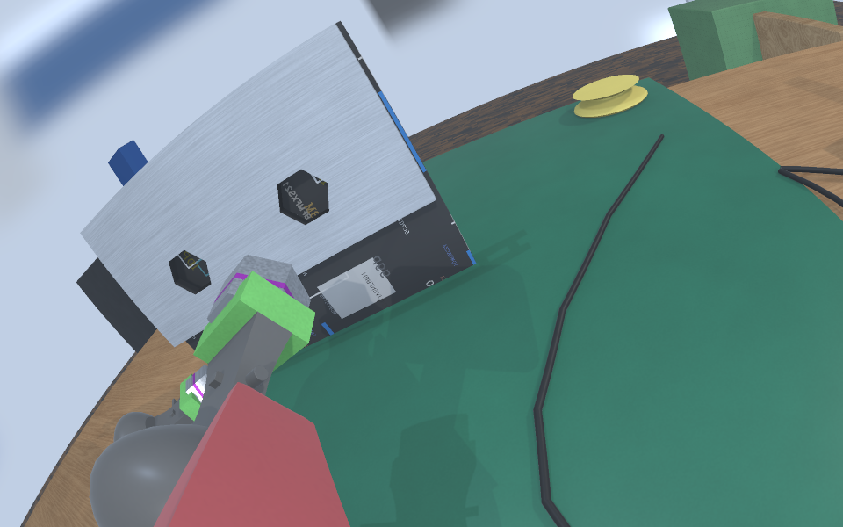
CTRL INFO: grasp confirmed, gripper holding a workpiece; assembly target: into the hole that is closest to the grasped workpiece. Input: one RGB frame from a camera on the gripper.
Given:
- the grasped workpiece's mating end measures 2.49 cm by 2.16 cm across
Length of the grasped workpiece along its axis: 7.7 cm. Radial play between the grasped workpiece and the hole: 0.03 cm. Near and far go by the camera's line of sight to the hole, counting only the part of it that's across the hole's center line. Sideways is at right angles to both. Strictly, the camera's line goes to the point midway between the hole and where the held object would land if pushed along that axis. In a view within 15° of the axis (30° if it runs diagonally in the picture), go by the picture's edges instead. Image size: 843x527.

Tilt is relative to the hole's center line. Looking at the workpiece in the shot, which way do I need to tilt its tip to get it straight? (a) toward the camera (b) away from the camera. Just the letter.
b
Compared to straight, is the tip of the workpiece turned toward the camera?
Yes
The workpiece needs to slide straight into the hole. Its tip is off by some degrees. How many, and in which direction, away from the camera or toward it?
10 degrees, toward the camera.
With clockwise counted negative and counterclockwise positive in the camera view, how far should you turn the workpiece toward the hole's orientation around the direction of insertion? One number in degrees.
-16°
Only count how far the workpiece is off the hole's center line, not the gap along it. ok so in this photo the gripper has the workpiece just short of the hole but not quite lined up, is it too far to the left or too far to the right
too far to the right
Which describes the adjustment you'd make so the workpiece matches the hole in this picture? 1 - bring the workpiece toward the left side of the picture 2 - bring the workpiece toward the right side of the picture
1
